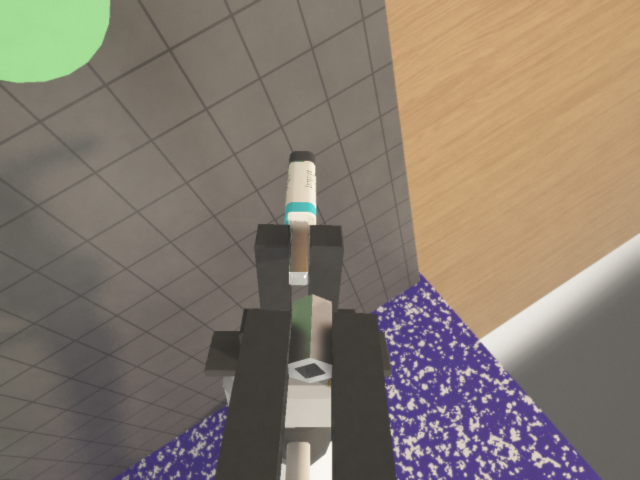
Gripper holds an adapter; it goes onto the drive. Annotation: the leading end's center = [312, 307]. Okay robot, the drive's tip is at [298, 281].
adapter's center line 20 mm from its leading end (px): [310, 364]
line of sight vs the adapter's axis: 52°
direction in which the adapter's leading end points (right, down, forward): [0.02, -0.67, 0.74]
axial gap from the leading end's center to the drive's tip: 9.6 mm
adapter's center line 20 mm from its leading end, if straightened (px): [312, 362]
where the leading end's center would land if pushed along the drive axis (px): [312, 285]
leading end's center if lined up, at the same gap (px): [297, 303]

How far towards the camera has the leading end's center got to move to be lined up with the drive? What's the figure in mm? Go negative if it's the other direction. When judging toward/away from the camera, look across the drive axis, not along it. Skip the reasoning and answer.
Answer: 2.0

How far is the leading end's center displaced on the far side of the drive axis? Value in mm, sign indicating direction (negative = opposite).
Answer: 2.0

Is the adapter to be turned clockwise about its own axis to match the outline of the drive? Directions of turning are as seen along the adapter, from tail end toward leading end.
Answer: yes
